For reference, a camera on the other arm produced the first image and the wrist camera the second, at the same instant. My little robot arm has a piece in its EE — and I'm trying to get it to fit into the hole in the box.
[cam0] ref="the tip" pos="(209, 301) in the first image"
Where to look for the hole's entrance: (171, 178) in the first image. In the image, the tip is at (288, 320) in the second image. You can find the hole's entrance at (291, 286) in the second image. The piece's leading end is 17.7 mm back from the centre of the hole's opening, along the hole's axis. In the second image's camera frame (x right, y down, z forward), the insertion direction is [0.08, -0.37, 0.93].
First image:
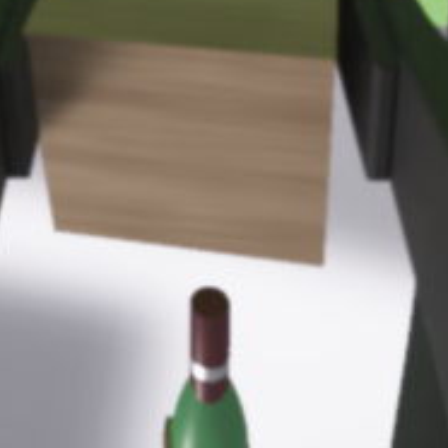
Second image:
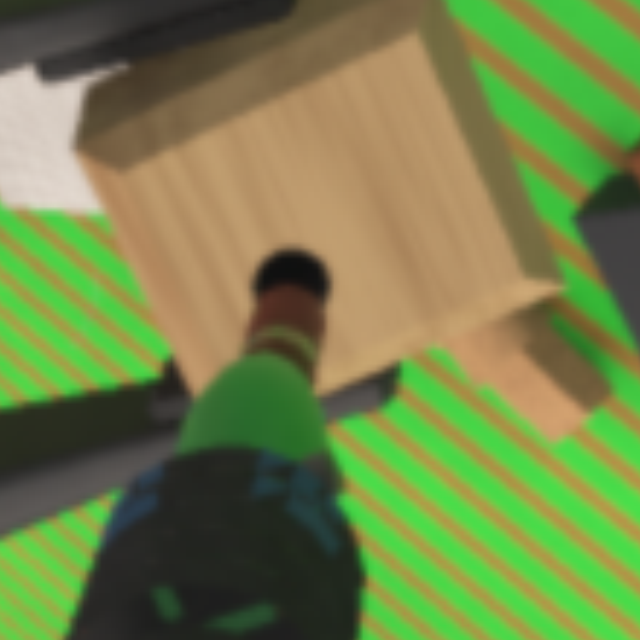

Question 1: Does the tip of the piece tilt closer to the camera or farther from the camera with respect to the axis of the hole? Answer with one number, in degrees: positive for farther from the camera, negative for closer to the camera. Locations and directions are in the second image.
-2
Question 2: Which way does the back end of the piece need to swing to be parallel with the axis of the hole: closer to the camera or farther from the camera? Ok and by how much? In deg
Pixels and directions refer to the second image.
Closer, 2°
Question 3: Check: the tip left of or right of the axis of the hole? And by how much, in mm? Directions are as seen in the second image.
Left, 0.5 mm
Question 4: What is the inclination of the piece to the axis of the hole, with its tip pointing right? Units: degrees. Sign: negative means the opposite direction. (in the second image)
7
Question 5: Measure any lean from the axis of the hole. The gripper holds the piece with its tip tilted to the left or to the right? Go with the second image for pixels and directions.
The tip is tilted to the right.
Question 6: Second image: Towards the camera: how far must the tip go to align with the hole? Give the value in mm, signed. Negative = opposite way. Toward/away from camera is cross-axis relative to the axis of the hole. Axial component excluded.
-3.1
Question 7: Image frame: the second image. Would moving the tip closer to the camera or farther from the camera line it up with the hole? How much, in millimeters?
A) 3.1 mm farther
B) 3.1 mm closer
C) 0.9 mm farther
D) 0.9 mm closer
A
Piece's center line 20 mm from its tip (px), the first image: (209, 437)
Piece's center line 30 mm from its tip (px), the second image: (236, 546)
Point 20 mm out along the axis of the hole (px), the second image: (306, 381)
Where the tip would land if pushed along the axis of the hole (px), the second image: (277, 242)
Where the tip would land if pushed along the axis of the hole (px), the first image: (205, 179)
